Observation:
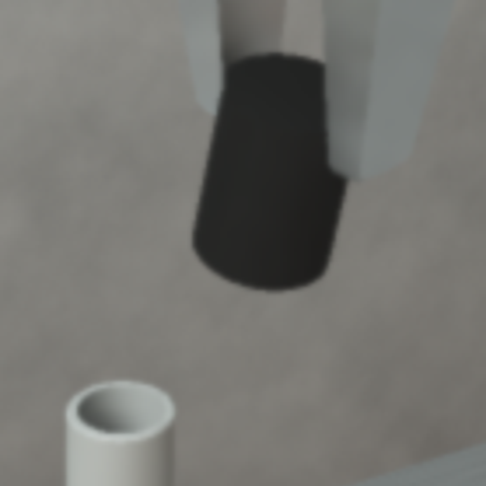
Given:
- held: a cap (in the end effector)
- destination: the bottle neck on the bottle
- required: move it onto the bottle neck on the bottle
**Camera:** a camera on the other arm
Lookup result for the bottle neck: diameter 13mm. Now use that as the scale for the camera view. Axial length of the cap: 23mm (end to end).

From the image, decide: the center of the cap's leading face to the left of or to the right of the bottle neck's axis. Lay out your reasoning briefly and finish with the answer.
Bottom at (260, 249), bottle neck at (121, 409)
Gap along the axis ≈ 12.2 mm
Pushed straight on, it lands at (257, 336)
Its miss has a component of 134.4 px to the right
Scale that way ≈ 8.18 px/mm
Offset = 134.4 / 8.18 = 16.4 mm
So: right

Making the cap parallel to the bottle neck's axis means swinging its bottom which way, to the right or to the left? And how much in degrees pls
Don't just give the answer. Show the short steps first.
Bottom at (260, 249)
20 mm back along its center line: (289, 114)
If it were straight, that would be at (265, 103)
The difference has a component of 24.2 px to the right
At about 8.24 px/mm, that's 24.2 / 8.24 = 2.9 mm
Its upper end leans asin(2.9 / 20) = 8° that way, so its bottom points to the left
So: right, 8°

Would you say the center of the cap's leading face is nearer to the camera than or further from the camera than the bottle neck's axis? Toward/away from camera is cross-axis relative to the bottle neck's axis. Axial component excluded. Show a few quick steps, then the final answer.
Bottom at (260, 249), bottle neck at (121, 409)
Gap along the axis ≈ 12.2 mm
Pushed straight on, it lands at (257, 336)
Its miss has a component of 74.8 px further from the camera
Scale that way ≈ 4.33 px/mm
Offset = 74.8 / 4.33 = 17.3 mm
So: further

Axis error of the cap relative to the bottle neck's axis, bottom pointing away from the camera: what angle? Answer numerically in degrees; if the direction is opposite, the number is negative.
7

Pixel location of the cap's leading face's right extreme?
(329, 259)

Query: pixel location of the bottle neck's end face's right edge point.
(175, 410)

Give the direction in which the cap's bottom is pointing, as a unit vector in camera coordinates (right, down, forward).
[-0.19, 0.88, 0.43]

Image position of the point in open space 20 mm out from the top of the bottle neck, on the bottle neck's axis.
(123, 260)

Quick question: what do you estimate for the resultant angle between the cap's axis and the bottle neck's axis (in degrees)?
11°
